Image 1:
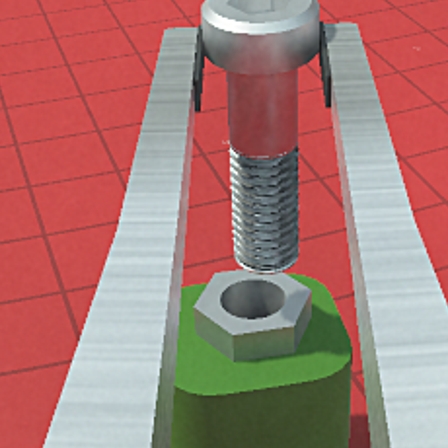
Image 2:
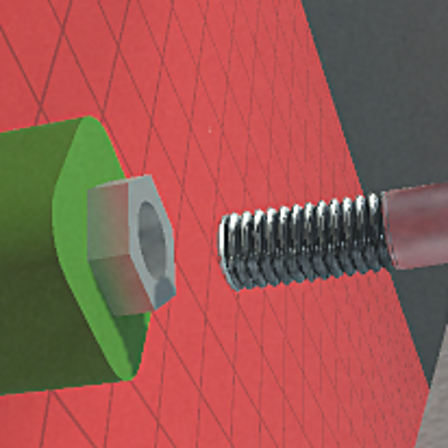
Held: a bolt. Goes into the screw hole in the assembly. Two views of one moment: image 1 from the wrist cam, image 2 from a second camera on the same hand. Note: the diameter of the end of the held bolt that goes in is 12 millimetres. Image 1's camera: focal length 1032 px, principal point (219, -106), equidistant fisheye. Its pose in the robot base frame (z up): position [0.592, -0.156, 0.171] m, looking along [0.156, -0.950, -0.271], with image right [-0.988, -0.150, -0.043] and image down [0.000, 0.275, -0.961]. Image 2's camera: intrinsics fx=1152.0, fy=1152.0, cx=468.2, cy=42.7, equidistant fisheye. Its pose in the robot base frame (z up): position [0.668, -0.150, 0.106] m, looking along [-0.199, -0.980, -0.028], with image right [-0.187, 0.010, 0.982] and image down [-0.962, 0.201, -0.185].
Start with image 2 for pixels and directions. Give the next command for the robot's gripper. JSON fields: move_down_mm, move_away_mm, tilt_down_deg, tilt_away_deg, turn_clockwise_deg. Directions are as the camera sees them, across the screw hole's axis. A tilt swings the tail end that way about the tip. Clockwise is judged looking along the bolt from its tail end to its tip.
{"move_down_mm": -3.6, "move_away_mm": 1.1, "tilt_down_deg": -2, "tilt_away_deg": 3, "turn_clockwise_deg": 0}
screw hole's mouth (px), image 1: (253, 298)
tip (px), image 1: (266, 255)
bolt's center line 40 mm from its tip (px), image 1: (261, 62)
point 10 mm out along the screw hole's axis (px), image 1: (251, 256)
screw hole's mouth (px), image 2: (152, 241)
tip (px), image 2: (229, 253)
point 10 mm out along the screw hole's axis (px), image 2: (214, 231)
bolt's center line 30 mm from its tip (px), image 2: (425, 225)
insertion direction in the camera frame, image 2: [-0.98, 0.19, 0.03]
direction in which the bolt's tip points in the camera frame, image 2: [-0.98, 0.16, 0.08]
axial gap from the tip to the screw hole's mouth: 12.0 mm
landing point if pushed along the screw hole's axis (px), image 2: (154, 264)
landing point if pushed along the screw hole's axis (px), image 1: (267, 306)
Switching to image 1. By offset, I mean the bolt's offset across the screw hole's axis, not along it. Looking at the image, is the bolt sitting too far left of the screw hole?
No
